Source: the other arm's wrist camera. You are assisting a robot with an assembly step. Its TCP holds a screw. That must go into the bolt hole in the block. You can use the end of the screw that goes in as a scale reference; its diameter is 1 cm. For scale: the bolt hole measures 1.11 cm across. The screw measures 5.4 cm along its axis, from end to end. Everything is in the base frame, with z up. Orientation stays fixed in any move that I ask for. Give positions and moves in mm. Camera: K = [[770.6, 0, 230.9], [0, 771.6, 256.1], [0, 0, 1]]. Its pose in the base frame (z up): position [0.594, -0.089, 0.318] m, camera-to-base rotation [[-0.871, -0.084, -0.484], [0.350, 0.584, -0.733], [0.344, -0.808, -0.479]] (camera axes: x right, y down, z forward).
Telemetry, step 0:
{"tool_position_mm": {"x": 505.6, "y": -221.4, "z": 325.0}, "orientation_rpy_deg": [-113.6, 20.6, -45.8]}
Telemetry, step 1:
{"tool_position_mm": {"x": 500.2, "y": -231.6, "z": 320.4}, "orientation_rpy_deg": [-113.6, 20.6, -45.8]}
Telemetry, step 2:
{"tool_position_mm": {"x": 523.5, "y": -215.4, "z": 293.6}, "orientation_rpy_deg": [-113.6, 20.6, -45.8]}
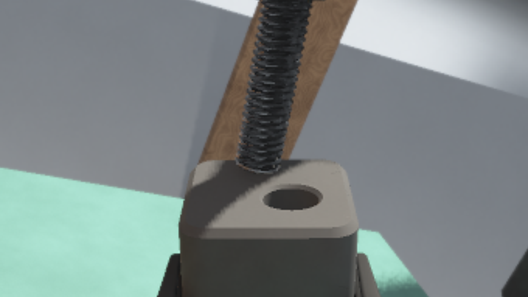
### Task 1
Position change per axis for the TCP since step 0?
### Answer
{"x": 17.9, "y": 6.0, "z": -31.4}
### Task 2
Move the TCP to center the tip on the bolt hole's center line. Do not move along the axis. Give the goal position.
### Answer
{"x": 523.4, "y": -200.5, "z": 296.3}
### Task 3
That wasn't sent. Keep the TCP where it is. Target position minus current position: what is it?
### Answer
{"x": 0.0, "y": 0.0, "z": 0.0}
